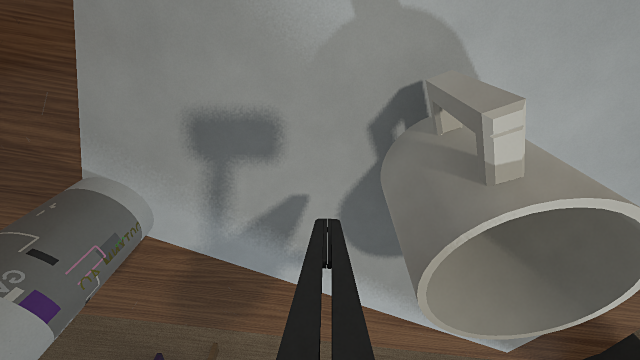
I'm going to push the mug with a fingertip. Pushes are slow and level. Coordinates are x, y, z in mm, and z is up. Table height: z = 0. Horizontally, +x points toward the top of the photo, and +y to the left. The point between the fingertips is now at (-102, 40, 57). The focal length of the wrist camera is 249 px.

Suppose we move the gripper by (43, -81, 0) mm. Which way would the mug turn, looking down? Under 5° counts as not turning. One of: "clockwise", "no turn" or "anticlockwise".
clockwise
